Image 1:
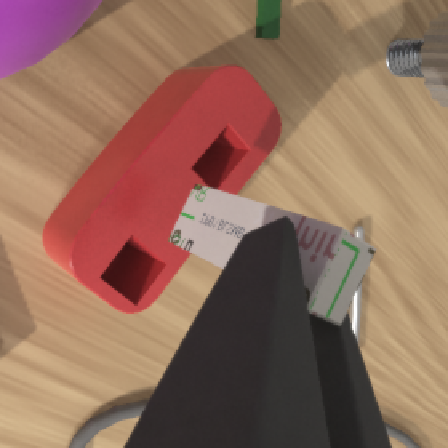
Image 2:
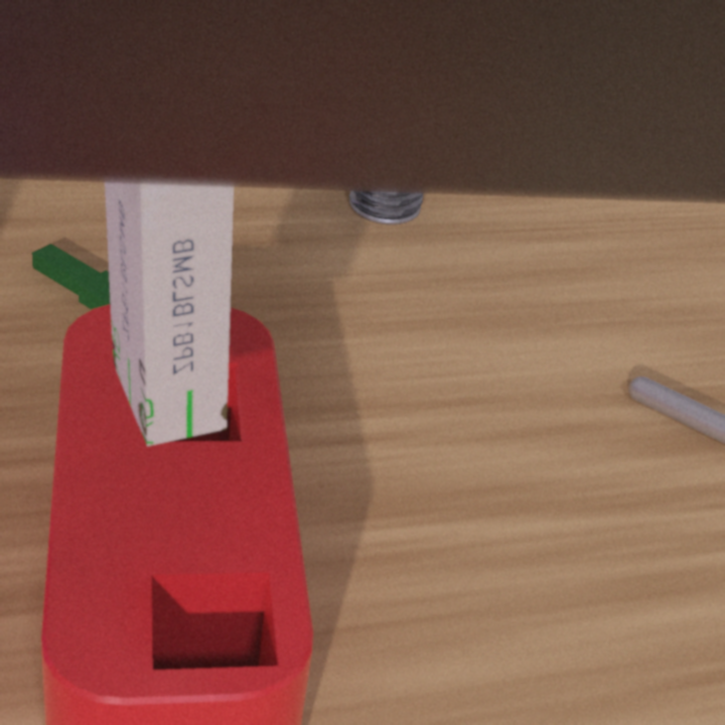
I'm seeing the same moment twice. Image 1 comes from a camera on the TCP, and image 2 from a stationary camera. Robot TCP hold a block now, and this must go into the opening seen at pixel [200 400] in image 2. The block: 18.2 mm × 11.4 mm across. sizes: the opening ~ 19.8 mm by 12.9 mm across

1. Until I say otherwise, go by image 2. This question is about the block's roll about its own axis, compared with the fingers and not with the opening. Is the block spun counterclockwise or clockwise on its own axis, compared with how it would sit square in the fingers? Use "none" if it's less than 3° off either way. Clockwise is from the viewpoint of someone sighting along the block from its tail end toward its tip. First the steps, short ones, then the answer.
Across its tip, its midline runs from (133, 405) to (202, 391)
Square in the fingers, that would run from (132, 399) to (204, 397)
So it's rolled about 15° counterclockwise
Answer: counterclockwise
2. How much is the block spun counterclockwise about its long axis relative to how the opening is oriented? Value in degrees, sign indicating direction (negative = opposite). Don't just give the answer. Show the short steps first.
Across its tip, its midline runs from (133, 405) to (202, 391)
Matched to the opening, that would run from (132, 399) to (204, 397)
So it's rolled about 15° counterclockwise
Answer: 15
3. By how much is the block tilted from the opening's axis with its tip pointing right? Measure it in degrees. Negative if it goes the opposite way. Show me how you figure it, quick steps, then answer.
Tip at (168, 398)
30 mm back along its center line: (166, 225)
If it were straight, that would be at (174, 221)
The difference has a component of 7.8 px left
At about 7.84 px/mm, that's 7.8 / 7.84 = 1.0 mm
Its tail end leans asin(1.0 / 30) = 2° that way, so its tip points right
Answer: 2
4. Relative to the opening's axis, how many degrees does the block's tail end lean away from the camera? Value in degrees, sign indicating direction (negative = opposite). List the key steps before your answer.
If it were straight, the block would be seen about 50° from end-on
It's seen about 48° from end-on
Its tail end leans 50 - 48 = 2° towards the camera, so its tip points away from the camera
Answer: -2
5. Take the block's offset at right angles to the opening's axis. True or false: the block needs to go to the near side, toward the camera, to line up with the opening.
False
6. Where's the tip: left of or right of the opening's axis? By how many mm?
left, 5.0 mm
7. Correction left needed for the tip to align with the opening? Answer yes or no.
no
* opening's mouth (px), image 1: (222, 158)
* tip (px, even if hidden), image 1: (195, 219)
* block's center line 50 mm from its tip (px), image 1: (297, 260)
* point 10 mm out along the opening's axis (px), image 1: (238, 161)
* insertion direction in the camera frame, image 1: [-0.66, -0.31, 0.68]
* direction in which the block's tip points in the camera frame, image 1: [-0.62, -0.32, 0.71]
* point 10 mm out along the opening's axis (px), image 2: (203, 355)
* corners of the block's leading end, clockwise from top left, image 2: (118, 368), (185, 355), (220, 430), (150, 445)
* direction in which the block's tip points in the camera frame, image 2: [-0.09, 0.76, 0.65]
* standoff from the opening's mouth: 23.1 mm
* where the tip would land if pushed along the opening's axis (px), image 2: (164, 512)
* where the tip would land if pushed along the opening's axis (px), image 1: (160, 207)
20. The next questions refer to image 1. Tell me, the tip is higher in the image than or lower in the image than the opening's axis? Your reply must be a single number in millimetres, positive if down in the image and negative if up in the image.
20.6
